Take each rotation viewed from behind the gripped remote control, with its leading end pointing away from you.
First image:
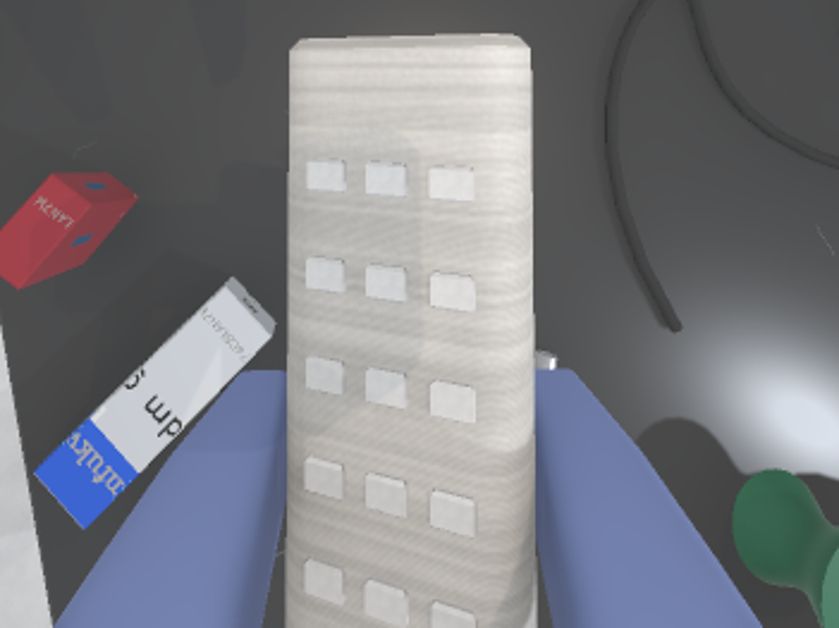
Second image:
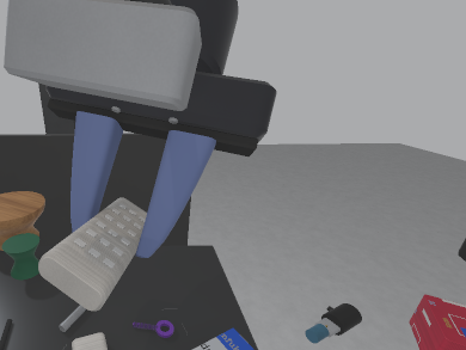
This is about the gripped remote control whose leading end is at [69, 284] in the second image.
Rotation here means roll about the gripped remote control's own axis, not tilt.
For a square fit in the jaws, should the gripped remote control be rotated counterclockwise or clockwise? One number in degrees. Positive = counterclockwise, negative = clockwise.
-19.8
